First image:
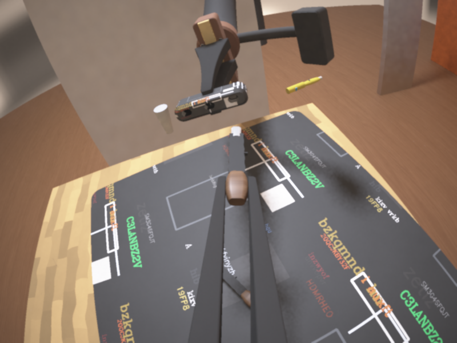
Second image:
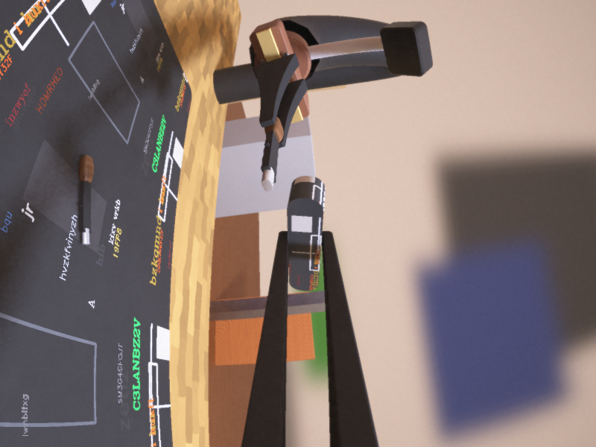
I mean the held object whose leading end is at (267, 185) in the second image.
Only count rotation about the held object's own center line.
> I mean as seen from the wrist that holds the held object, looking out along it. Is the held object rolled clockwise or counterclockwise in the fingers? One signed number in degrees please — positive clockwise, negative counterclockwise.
0.0
